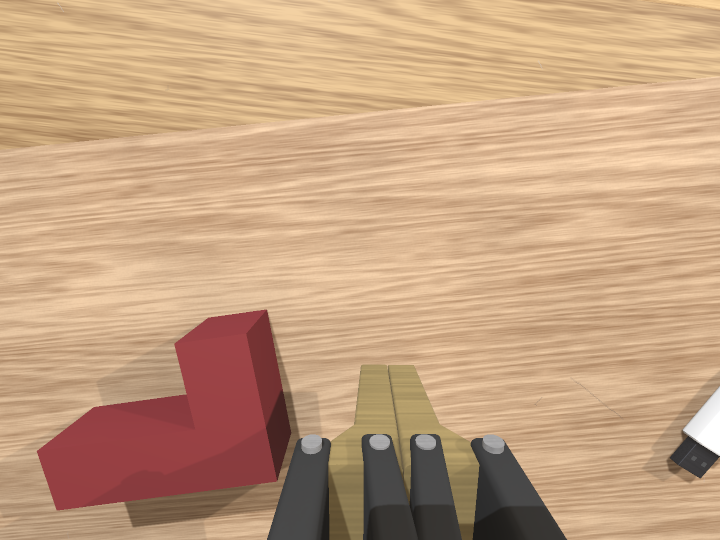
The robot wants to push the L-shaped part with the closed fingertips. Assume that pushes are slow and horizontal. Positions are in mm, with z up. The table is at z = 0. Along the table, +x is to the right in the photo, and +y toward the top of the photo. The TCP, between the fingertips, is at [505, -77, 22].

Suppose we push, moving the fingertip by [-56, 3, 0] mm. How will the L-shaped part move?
It slides, and turns counterclockwise by about 5° (seen from above).

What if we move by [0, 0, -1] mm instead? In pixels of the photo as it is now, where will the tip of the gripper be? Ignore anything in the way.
[386, 394]

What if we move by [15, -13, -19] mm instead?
[419, 403]

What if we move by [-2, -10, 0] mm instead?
[380, 422]
